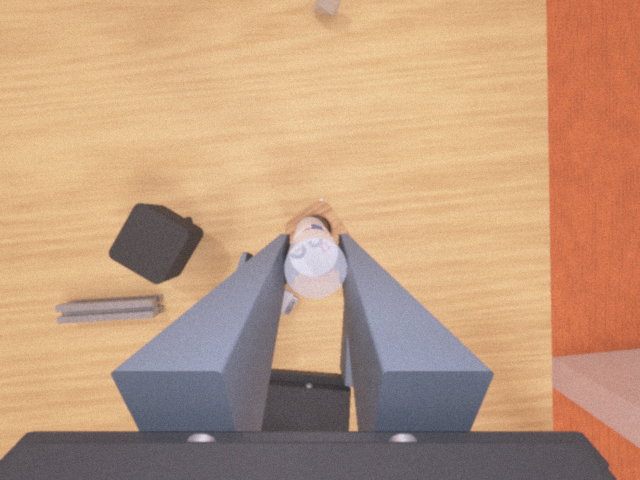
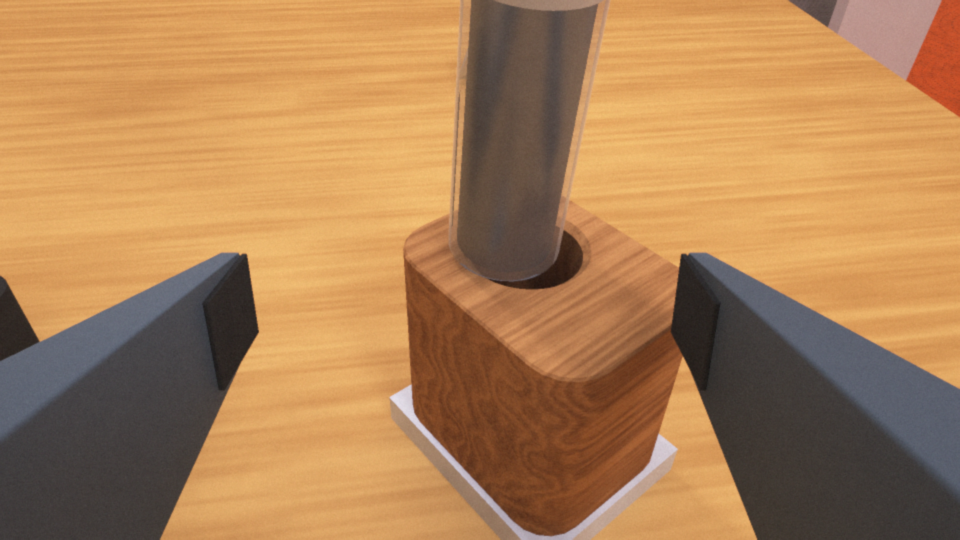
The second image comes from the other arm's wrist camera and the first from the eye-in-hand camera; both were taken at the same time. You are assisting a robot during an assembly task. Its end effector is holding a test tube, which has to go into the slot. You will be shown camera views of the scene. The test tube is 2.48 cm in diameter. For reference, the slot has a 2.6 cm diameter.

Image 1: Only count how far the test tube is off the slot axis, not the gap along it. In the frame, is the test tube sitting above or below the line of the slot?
Below
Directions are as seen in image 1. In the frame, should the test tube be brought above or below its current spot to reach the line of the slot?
Above
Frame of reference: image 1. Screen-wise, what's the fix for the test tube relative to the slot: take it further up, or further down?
Take it further up on the screen.
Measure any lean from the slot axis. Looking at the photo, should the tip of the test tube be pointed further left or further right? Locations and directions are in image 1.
It should be pointed further right.
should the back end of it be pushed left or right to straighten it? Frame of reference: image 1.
left
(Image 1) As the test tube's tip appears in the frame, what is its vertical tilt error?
Tip tilted up
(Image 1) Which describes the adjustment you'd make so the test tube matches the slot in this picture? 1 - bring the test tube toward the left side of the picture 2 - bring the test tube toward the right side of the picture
2
